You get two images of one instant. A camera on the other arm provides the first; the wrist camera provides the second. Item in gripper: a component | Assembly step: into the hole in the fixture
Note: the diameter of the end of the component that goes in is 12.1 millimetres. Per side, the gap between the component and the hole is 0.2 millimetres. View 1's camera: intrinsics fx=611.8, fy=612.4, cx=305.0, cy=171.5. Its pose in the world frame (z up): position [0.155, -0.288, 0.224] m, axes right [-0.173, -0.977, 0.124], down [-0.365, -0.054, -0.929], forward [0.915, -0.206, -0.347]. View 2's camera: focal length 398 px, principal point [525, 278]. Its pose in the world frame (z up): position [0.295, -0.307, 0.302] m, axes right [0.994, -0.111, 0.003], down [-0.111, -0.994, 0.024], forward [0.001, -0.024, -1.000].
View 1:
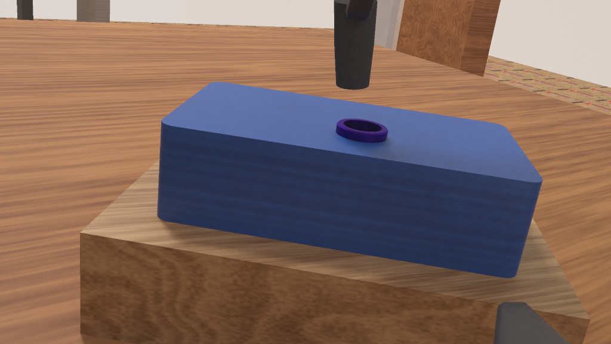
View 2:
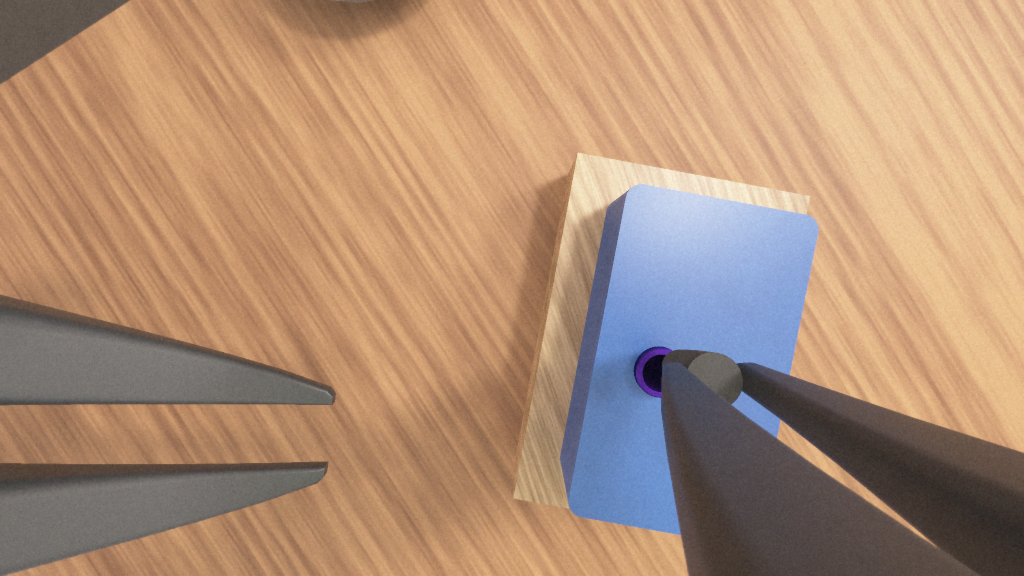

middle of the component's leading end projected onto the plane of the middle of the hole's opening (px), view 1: [346, 123]
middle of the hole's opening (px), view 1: [362, 125]
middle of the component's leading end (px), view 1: [352, 84]
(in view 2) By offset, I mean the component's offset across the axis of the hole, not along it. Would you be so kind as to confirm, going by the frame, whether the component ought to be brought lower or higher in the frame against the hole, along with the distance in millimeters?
Lower, 5.1 mm
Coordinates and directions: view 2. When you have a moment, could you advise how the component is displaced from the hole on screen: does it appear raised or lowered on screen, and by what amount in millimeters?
Raised, 5.1 mm
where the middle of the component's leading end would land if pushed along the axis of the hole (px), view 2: [664, 357]
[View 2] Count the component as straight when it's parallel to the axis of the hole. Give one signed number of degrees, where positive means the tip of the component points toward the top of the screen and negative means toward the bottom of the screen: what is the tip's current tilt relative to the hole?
-7
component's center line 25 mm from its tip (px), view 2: [713, 380]
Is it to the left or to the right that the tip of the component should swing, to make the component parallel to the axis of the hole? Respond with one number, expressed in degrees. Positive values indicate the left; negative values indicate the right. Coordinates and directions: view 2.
4
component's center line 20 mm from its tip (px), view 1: [354, 19]
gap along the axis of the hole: 12.5 mm
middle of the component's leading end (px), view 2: [679, 367]
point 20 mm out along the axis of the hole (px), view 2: [686, 392]
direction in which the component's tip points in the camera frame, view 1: [0.00, 0.90, 0.43]
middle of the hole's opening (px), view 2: [661, 373]
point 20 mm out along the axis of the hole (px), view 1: [372, 63]
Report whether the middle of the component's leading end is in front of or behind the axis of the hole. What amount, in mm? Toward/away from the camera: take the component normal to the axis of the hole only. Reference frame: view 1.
0.0 mm
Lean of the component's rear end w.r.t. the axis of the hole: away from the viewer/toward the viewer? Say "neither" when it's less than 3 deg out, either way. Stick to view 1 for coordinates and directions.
toward
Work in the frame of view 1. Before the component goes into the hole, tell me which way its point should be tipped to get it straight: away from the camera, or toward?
Toward
